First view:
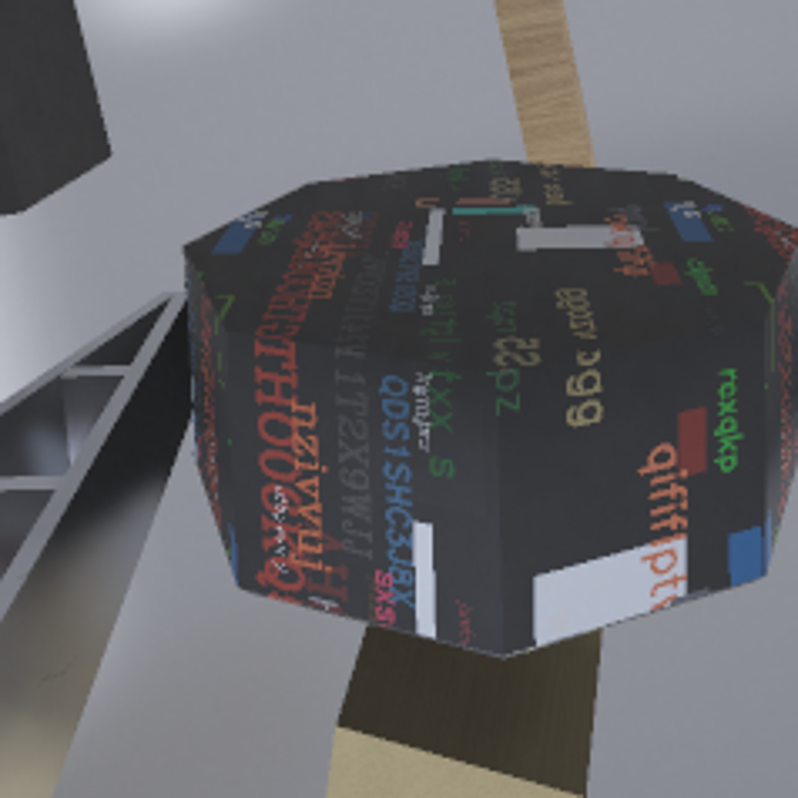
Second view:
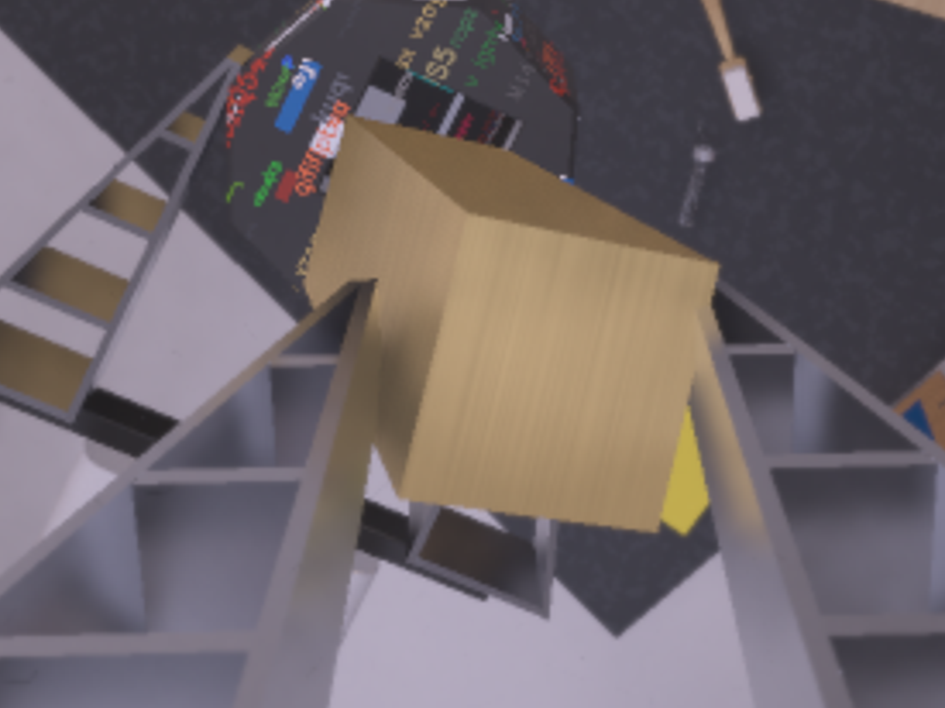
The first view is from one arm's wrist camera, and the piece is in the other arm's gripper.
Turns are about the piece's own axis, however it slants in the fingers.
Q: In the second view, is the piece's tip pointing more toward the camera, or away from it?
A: Away
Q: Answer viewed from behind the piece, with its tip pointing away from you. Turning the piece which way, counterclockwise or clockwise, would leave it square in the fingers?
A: Counterclockwise
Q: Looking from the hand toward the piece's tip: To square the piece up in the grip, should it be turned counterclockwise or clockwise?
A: Counterclockwise
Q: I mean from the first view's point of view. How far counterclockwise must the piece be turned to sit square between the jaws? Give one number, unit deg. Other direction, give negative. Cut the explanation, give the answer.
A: -16
